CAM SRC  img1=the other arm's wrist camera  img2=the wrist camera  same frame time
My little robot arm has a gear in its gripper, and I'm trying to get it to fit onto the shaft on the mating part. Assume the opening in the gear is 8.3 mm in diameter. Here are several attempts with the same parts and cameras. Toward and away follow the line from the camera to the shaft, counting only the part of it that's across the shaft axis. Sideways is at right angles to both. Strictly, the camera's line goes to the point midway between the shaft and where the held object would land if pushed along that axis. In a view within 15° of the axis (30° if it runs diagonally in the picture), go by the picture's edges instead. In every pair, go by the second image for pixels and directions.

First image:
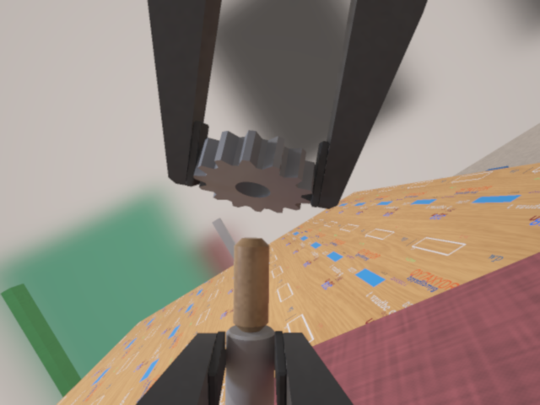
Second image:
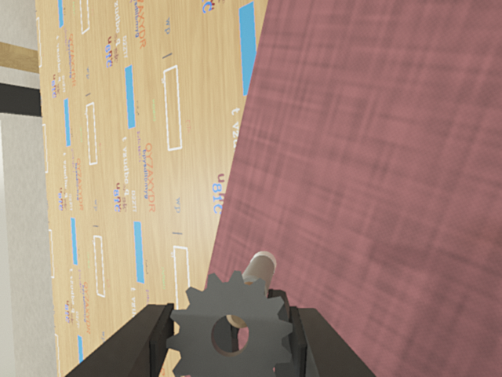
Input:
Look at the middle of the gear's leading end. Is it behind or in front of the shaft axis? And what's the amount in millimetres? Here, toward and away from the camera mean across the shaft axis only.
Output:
0.0 mm
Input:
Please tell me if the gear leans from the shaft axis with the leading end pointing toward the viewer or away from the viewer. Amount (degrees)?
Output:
away, 21.5°
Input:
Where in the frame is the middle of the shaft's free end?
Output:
(239, 315)

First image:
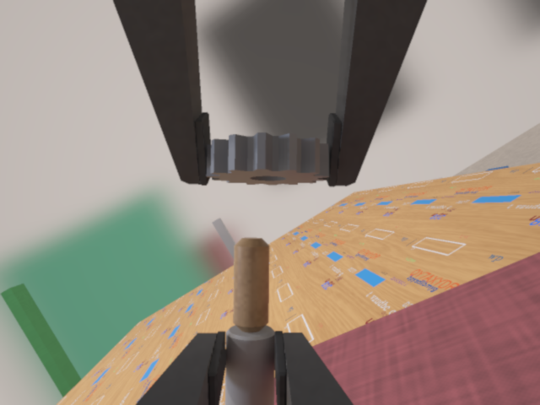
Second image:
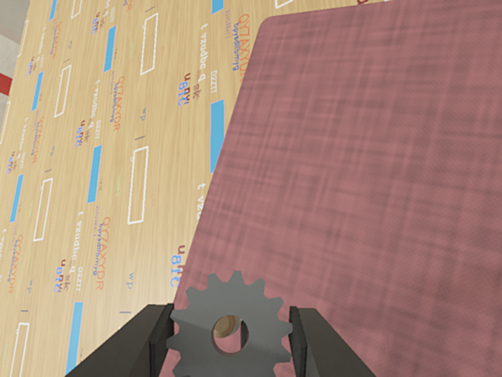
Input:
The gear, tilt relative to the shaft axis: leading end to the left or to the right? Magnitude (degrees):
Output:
left, 0.1°
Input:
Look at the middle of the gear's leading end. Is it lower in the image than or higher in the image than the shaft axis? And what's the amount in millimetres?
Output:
lower, 1.5 mm
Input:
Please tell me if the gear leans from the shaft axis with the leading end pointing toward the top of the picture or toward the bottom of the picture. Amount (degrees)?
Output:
down, 0.9°
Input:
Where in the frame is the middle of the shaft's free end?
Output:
(220, 322)

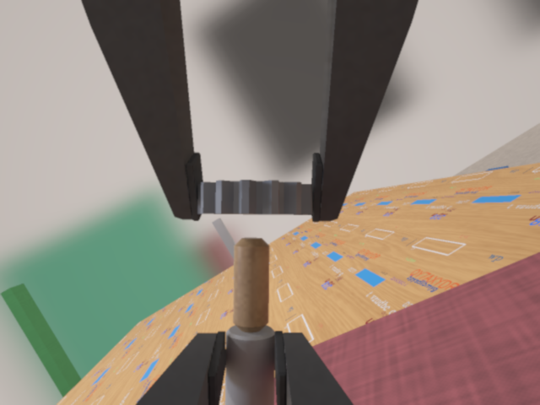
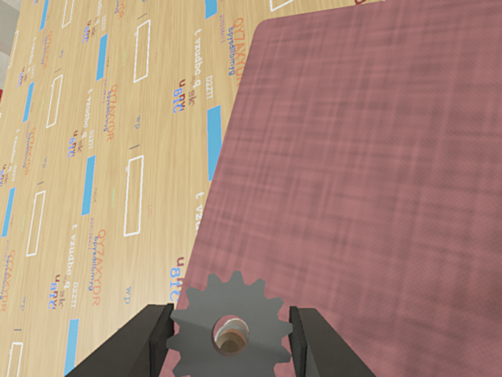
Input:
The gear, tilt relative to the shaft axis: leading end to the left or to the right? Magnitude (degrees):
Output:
right, 0.1°
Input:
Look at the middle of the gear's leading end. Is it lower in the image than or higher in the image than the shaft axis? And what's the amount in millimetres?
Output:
higher, 4.3 mm
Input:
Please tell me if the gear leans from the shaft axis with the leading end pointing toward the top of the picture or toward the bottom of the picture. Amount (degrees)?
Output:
up, 0.4°
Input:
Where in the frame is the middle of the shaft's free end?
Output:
(229, 350)
